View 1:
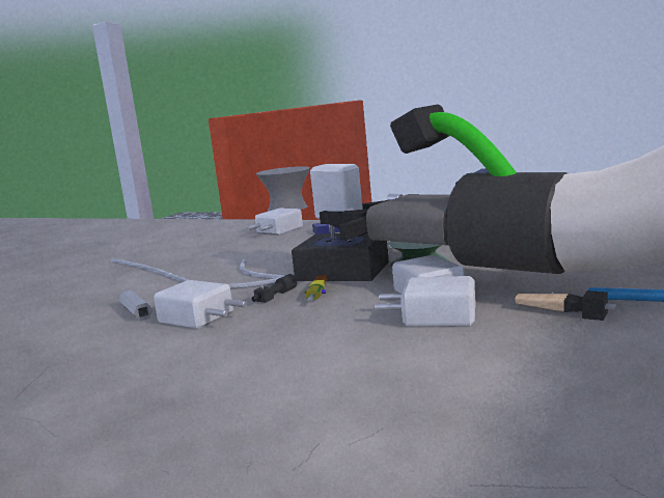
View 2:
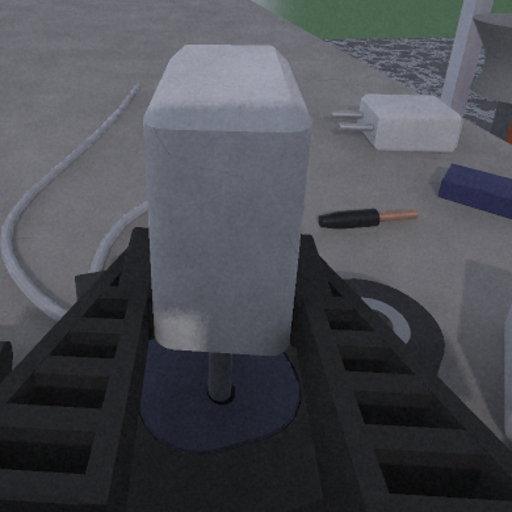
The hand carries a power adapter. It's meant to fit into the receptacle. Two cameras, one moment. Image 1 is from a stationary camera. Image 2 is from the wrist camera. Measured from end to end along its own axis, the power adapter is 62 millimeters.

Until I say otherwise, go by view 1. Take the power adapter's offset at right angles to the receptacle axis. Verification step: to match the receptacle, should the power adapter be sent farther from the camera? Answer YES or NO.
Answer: NO
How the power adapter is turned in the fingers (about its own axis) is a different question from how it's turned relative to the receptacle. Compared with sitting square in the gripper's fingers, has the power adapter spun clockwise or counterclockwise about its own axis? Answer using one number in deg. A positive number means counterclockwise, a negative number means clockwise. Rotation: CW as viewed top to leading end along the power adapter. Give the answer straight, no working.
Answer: -2
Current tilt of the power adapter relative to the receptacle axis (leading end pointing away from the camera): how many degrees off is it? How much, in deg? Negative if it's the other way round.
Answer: 1
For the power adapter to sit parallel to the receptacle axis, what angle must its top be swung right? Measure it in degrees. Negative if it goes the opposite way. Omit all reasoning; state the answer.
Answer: 0
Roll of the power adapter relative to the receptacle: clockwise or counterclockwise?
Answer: Clockwise
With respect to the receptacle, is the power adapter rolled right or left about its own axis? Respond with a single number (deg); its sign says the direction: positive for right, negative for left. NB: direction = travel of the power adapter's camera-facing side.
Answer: -21
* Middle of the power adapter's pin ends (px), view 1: (341, 239)
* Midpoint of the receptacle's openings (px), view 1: (339, 240)
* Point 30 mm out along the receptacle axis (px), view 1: (335, 205)
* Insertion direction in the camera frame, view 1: [0.10, 0.97, 0.23]
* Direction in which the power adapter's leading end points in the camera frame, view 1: [0.10, 0.96, 0.25]
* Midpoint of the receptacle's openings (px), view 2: (205, 352)
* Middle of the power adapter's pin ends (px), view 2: (220, 351)
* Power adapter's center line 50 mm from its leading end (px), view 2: (226, 136)
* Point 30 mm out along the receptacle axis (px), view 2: (209, 234)
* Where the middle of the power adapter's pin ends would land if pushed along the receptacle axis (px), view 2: (220, 352)
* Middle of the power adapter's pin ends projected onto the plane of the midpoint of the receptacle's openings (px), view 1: (341, 240)
